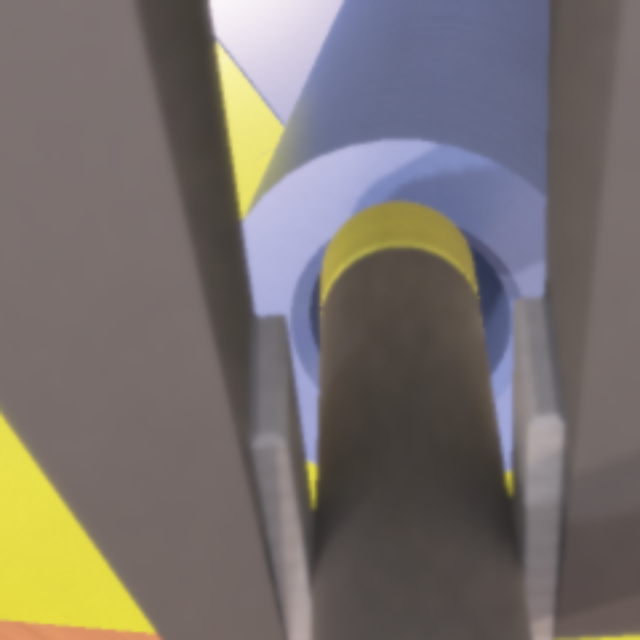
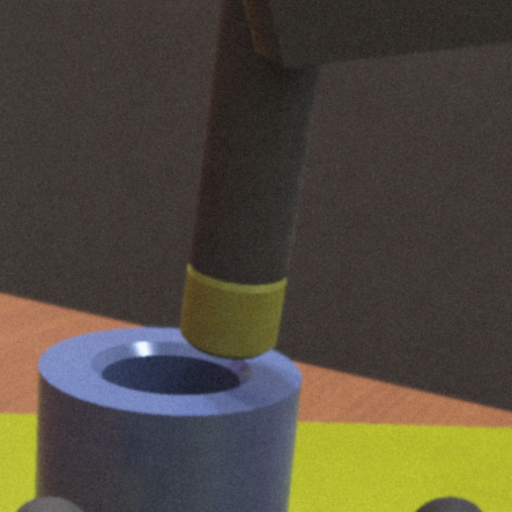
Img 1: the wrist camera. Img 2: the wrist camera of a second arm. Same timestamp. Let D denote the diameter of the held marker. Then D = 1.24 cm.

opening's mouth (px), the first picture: (408,328)
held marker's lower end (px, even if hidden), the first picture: (397,270)
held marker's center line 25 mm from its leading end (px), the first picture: (406,408)
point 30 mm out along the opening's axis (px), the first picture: (364,514)
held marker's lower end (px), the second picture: (227,341)
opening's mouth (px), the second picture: (172,366)
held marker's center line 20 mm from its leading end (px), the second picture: (248,193)
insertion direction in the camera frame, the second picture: [-0.09, 0.96, 0.27]
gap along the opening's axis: 3.4 mm
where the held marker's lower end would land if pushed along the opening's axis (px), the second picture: (225,366)
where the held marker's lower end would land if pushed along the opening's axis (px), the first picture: (402,252)
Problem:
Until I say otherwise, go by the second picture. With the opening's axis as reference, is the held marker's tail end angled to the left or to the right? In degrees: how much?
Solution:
3.0° right
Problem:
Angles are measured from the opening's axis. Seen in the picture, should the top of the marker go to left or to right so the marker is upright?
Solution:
left
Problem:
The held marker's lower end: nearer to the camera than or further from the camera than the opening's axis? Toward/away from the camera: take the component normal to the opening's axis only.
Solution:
further
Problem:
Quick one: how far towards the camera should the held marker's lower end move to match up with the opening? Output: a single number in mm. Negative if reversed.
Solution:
1.4
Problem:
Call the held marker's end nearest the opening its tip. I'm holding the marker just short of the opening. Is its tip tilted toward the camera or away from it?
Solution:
Away from the camera.
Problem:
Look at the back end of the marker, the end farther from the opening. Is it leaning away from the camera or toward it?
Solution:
Toward it
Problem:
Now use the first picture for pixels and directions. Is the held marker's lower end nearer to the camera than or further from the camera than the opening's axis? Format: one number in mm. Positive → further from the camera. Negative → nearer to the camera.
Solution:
-6.6
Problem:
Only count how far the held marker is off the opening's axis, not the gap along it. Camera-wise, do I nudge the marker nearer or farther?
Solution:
farther
